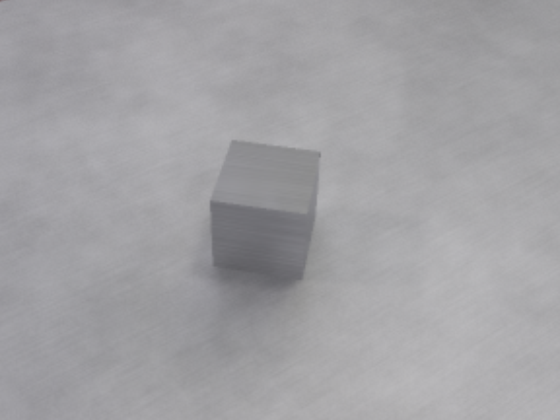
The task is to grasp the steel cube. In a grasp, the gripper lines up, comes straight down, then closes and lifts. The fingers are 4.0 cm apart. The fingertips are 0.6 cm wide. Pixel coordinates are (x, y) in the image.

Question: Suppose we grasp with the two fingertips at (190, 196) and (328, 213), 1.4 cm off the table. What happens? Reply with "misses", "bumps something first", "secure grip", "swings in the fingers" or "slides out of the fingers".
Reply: secure grip
